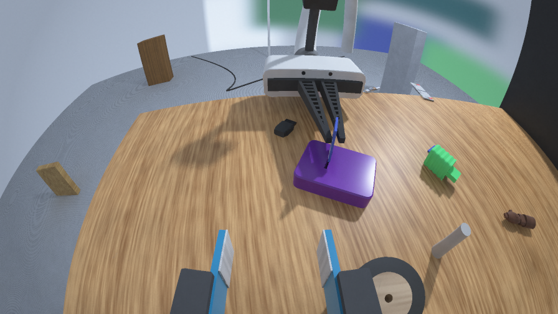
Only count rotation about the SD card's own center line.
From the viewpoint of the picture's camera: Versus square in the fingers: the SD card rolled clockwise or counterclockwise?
Clockwise
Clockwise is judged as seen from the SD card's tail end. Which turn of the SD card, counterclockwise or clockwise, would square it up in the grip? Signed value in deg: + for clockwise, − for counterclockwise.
-17
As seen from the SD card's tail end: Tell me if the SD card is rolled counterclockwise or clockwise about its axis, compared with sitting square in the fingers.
Clockwise
